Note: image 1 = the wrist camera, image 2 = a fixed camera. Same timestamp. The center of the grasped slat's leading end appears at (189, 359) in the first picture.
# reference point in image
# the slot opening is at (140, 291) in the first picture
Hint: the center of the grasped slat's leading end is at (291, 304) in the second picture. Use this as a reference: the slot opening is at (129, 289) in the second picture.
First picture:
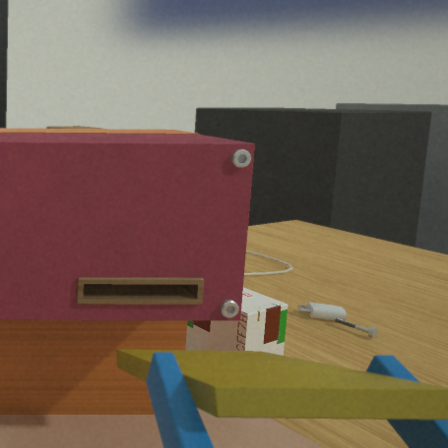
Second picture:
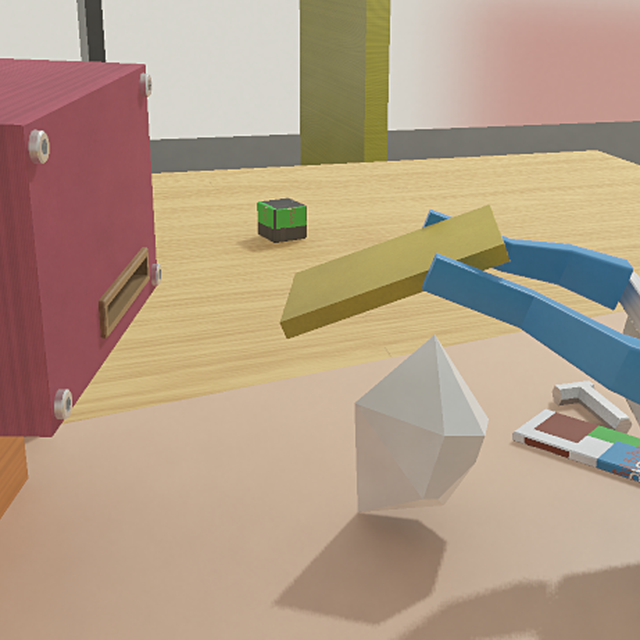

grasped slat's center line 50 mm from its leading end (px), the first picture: (293, 390)
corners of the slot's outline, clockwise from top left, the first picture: (83, 284), (198, 284), (197, 299), (83, 299)
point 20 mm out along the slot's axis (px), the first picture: (159, 313)
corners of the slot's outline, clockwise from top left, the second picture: (146, 256), (147, 275), (108, 328), (107, 306)
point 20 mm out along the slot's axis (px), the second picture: (201, 291)
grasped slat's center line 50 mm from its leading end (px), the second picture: (457, 245)
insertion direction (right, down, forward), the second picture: [-1.00, -0.03, -0.06]
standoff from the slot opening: 45.0 mm
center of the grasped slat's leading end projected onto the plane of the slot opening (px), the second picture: (129, 300)
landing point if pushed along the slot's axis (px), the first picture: (139, 299)
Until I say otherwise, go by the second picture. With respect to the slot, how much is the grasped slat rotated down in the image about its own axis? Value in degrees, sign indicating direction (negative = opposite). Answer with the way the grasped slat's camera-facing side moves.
-0.7
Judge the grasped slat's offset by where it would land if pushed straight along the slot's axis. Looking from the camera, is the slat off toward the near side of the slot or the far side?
Far side
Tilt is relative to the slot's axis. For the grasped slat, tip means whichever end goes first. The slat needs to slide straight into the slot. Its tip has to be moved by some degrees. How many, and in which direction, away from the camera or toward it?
7.5 degrees, toward the camera.
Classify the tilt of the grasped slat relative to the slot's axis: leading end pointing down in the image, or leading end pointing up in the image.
down
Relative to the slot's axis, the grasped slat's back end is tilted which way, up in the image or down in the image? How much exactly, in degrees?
up, 20.7 deg
